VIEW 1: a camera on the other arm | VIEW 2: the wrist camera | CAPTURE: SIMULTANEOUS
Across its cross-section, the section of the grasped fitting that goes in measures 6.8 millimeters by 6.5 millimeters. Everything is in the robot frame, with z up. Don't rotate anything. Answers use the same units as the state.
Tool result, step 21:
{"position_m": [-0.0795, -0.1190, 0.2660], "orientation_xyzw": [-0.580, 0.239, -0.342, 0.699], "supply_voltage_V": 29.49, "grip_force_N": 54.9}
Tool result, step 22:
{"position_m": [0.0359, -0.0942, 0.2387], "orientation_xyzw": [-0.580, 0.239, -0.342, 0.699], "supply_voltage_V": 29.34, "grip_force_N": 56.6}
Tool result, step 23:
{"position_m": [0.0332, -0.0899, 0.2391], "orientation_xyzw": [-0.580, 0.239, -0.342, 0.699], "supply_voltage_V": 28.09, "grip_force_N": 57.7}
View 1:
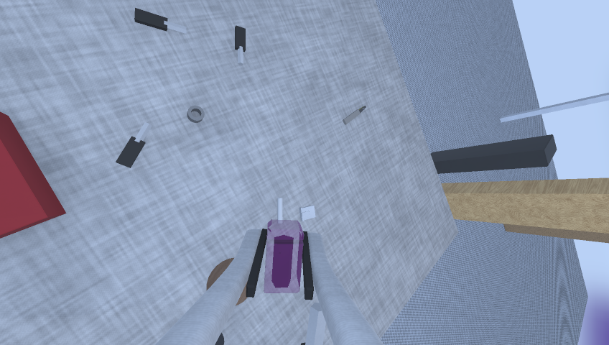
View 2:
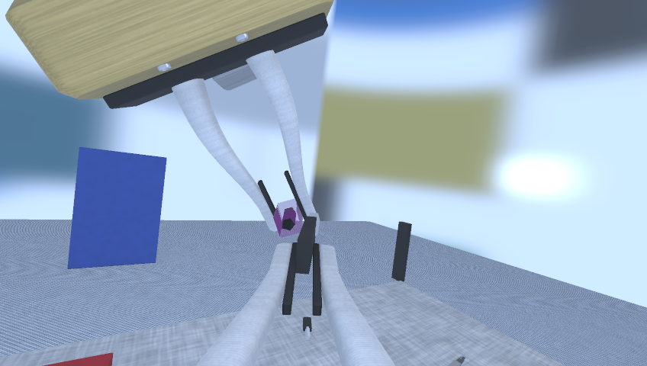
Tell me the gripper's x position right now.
0.0332

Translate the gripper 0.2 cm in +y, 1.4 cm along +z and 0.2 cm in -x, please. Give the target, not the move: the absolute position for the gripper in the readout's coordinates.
[0.0312, -0.0879, 0.2531]
